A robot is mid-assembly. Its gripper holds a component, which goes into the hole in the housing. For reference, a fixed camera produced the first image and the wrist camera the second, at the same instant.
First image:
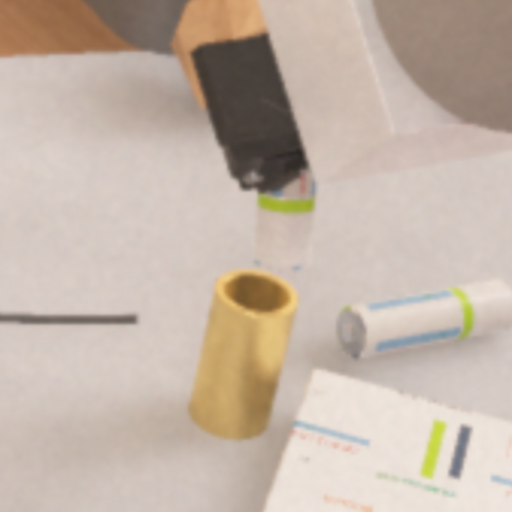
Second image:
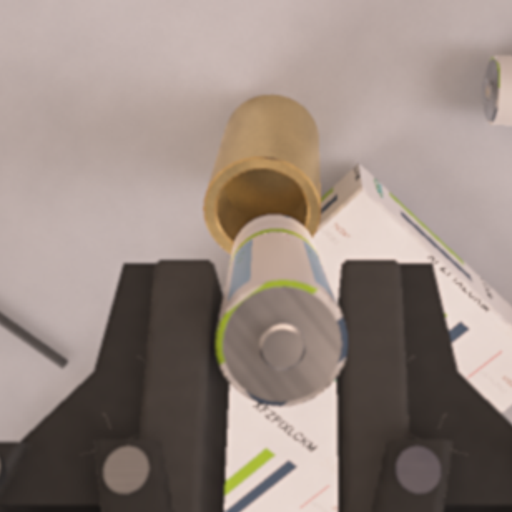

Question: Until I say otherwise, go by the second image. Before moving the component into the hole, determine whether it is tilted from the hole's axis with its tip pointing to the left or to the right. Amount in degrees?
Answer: left, 2°
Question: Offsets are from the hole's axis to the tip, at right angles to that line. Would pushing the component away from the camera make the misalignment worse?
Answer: Yes
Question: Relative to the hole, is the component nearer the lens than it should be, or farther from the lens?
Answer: Farther
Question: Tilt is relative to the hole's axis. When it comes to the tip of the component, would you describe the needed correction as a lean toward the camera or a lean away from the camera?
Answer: Toward
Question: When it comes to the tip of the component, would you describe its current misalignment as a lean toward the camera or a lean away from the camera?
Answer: Away
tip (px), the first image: (280, 263)
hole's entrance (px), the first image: (256, 292)
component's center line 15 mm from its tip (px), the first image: (285, 204)
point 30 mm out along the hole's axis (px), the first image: (280, 189)
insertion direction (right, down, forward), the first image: [-0.12, 0.81, 0.57]
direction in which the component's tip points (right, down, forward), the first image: [-0.04, 0.95, 0.32]
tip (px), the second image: (274, 256)
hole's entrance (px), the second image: (262, 212)
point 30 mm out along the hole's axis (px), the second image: (250, 298)
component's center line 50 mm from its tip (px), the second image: (282, 344)
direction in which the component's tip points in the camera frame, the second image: [-0.06, -0.12, 0.99]
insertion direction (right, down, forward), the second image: [0.00, -0.40, 0.92]
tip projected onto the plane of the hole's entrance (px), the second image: (276, 229)
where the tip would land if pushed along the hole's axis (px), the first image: (272, 297)
